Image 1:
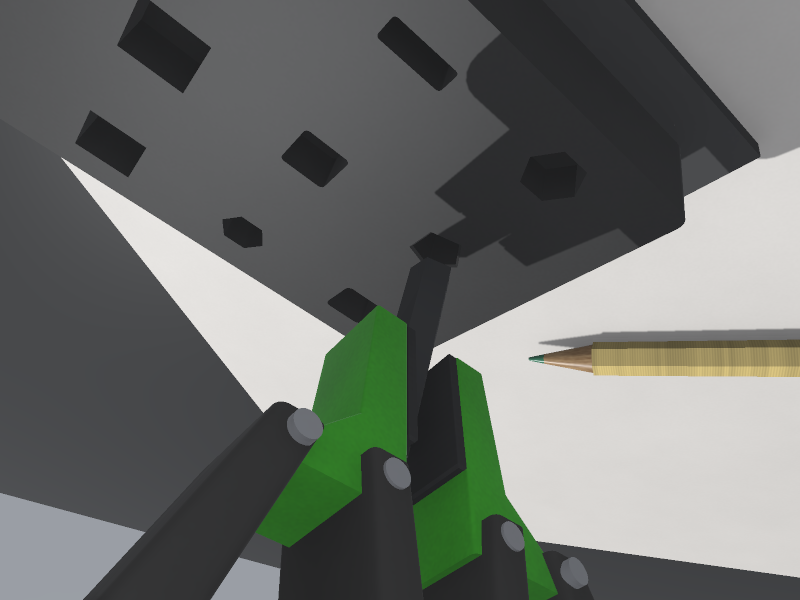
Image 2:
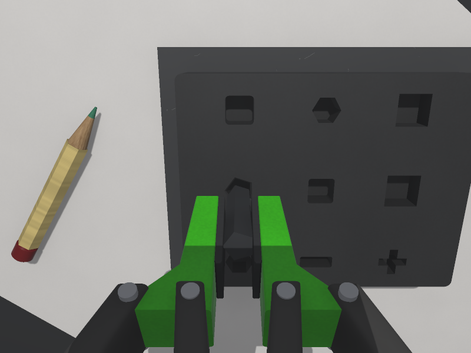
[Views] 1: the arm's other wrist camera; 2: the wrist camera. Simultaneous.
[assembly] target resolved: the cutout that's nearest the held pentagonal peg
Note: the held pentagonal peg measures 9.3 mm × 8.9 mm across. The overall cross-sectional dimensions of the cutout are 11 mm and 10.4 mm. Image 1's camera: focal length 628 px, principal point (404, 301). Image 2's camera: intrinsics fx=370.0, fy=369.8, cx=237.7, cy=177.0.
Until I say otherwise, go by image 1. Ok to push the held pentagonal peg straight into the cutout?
Yes. It's lined up and straight, so guide it straight in.
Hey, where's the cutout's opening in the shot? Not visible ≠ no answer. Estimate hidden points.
(436, 252)
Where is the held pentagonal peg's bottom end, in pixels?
(432, 272)
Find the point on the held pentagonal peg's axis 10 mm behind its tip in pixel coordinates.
(423, 307)
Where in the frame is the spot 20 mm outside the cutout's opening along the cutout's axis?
(418, 321)
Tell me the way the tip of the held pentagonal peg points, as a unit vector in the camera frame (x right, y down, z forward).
[0.22, -0.77, 0.60]
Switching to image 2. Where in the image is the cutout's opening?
(239, 191)
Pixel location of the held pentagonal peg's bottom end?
(239, 196)
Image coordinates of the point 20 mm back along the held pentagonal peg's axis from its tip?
(239, 215)
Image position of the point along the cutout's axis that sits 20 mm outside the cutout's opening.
(239, 209)
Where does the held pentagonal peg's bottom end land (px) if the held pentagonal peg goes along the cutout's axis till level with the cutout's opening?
(239, 191)
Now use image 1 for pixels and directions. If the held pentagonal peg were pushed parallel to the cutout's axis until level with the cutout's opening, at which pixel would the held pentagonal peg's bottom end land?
(437, 252)
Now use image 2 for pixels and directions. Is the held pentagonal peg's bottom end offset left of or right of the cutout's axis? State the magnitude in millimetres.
0.1 mm left
